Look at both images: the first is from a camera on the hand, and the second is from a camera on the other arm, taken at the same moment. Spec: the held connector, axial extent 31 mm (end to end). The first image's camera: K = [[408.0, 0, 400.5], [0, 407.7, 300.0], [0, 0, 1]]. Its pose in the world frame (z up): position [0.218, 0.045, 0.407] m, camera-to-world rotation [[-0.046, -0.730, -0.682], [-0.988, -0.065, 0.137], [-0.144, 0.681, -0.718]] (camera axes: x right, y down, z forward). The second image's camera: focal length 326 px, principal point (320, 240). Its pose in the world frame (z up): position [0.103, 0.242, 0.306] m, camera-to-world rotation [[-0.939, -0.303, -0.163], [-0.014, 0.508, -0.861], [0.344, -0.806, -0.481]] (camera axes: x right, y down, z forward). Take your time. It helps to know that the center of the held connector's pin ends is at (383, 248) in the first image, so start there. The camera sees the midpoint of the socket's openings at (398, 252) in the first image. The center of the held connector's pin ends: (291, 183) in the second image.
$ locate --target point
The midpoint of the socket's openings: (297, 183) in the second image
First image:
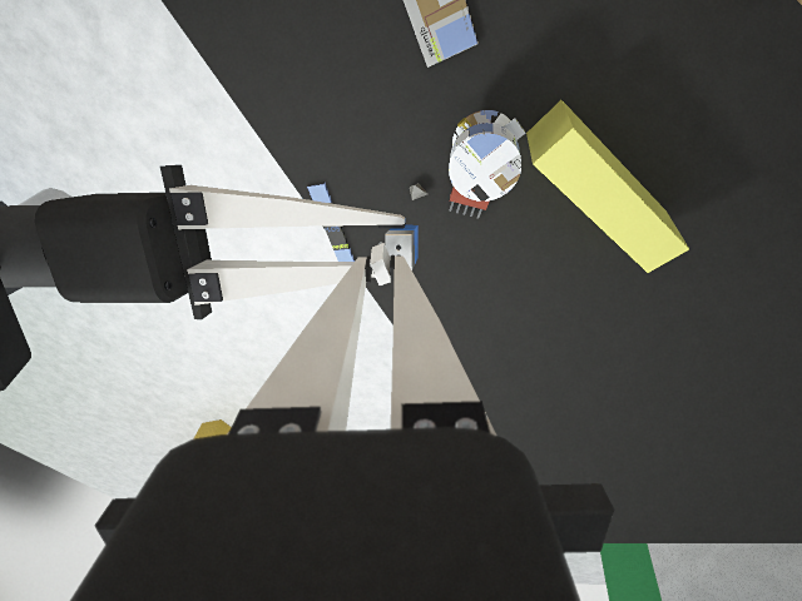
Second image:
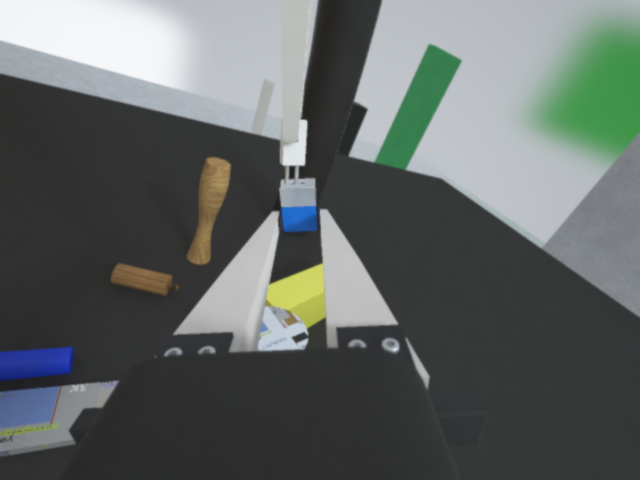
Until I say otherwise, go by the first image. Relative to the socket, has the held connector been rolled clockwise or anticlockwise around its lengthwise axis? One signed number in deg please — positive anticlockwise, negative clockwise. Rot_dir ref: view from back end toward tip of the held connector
+20

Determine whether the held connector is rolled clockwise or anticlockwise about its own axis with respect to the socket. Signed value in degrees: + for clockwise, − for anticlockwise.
-20

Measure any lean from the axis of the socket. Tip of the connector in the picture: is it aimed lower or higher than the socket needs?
higher

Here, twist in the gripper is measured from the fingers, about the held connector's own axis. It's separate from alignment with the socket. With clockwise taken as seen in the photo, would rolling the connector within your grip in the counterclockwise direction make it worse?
Yes

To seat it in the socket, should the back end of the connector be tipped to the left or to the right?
left

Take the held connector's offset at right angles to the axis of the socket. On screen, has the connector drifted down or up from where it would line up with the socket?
Up

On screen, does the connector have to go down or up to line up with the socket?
Down

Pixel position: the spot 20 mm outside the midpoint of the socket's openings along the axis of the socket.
(391, 263)

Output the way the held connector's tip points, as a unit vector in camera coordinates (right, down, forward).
[-0.01, -0.46, 0.89]

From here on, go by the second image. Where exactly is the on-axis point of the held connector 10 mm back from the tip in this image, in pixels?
(292, 163)

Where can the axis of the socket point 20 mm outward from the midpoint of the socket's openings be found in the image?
(294, 145)

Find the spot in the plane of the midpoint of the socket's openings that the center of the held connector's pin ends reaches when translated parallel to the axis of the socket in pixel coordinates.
(291, 188)

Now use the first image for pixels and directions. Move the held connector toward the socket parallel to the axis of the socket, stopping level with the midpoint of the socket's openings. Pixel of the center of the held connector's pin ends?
(384, 246)

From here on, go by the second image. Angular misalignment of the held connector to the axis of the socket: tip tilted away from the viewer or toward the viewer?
Toward

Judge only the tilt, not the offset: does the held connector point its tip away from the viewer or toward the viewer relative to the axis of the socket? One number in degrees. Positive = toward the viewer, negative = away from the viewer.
+9
